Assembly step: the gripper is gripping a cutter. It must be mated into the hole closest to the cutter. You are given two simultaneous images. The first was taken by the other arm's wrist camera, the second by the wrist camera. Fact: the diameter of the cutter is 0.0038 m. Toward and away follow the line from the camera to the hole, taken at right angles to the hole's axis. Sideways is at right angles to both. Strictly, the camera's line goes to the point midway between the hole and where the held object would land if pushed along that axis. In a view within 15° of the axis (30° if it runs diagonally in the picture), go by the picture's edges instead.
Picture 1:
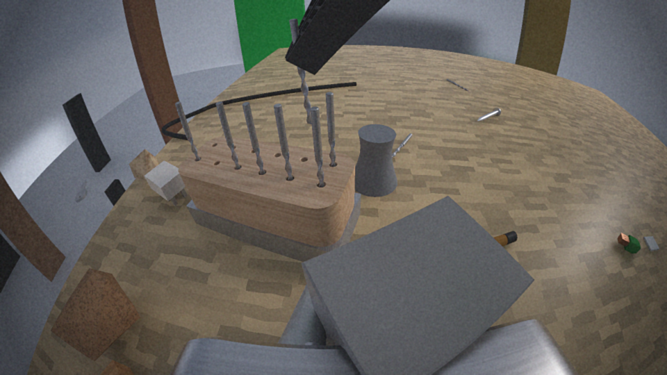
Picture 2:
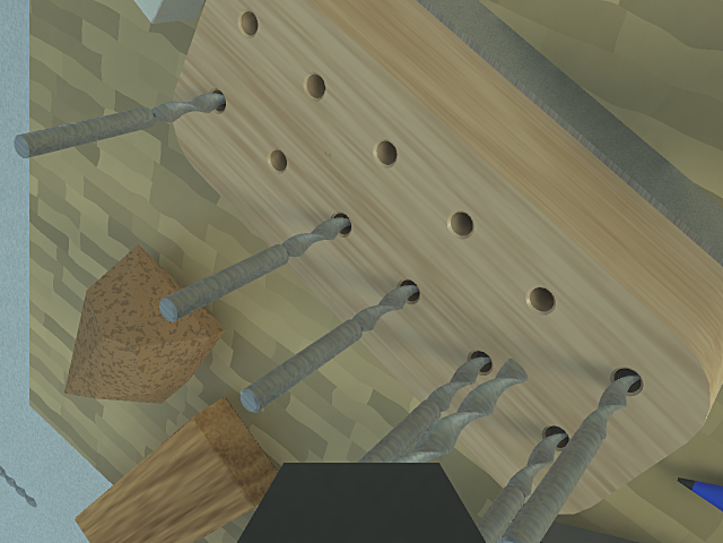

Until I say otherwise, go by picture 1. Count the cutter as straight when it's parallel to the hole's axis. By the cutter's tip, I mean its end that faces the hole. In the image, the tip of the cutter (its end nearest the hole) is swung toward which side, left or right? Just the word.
right

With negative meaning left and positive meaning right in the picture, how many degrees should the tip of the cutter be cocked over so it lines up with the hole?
-4°

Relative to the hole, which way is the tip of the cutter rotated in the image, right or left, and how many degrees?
Right, 4 degrees

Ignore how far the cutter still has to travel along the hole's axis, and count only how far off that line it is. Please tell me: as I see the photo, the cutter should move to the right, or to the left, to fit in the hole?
To the left

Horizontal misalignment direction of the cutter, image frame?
right

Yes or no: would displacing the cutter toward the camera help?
Yes

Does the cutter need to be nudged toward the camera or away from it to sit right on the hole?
Toward it

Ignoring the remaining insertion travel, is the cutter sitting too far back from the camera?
Yes.
